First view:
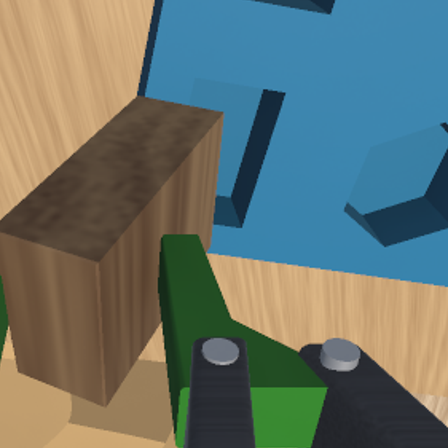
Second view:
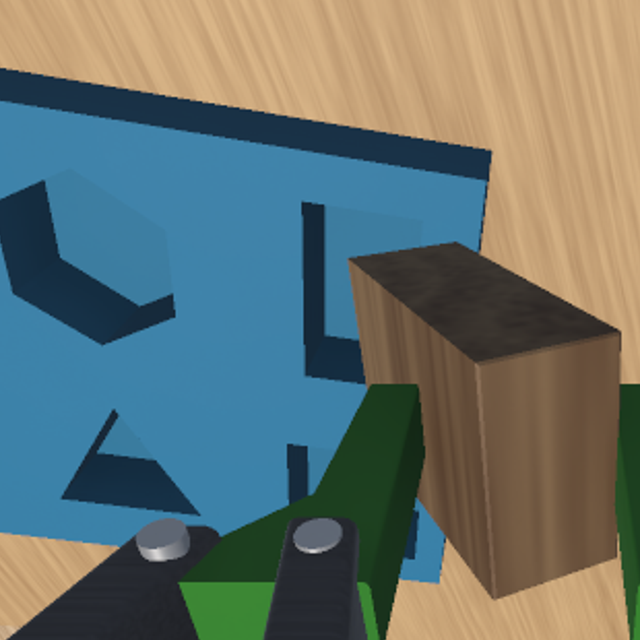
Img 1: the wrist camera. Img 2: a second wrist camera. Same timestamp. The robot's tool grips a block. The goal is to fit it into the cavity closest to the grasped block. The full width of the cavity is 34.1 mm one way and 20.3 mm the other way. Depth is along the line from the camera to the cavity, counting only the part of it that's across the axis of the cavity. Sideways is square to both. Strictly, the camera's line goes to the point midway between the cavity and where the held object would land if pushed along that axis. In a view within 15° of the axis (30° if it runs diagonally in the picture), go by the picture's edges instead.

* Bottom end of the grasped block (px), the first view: [176, 174]
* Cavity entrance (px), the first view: [220, 158]
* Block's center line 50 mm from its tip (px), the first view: [55, 321]
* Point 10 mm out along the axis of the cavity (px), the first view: [226, 176]
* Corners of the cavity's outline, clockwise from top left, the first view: [195, 77], [285, 92], [241, 228], [161, 216]
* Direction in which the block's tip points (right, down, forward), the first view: [0.46, -0.60, 0.65]
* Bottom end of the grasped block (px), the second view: [413, 343]
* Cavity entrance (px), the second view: [360, 303]
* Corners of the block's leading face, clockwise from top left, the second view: [346, 257], [455, 241], [470, 416], [374, 440]
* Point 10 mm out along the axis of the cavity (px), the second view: [348, 327]
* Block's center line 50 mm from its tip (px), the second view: [551, 469]
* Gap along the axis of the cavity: 12.5 mm
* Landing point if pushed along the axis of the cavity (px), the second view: [422, 311]
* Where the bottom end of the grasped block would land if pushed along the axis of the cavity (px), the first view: [171, 151]
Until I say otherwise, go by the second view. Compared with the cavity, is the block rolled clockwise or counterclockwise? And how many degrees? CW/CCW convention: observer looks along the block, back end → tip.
Counterclockwise, 9°
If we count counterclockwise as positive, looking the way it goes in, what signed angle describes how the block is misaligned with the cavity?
9°
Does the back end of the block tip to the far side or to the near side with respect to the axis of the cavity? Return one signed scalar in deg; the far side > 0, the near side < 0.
-19
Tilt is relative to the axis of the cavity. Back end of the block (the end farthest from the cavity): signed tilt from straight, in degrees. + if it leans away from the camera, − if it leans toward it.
-19°
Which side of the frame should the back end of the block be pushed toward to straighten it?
Left
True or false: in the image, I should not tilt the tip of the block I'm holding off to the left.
True
